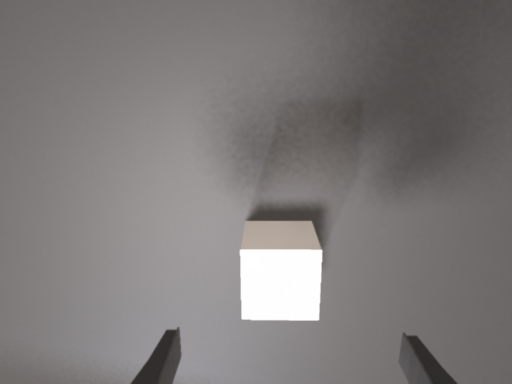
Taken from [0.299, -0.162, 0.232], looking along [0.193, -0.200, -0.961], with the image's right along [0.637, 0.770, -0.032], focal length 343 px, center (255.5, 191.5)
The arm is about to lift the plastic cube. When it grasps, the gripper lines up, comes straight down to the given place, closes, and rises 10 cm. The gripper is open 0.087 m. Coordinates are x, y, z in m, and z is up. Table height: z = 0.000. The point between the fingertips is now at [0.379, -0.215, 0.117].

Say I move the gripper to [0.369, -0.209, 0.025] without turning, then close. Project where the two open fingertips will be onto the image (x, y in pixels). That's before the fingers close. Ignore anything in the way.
[211, 227] and [346, 229]

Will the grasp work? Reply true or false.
true
